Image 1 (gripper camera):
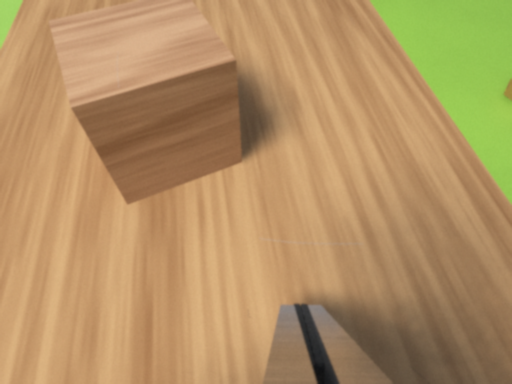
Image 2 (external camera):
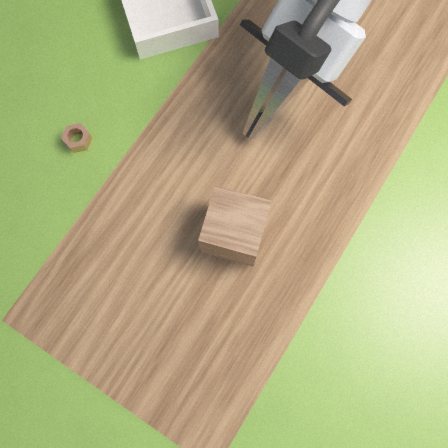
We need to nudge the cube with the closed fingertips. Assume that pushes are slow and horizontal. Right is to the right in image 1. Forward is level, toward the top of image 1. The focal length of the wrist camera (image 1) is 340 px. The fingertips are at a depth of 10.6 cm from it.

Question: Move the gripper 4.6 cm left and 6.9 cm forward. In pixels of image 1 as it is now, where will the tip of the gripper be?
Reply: (181, 148)

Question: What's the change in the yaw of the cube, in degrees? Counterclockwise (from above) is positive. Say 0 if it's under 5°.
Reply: 0
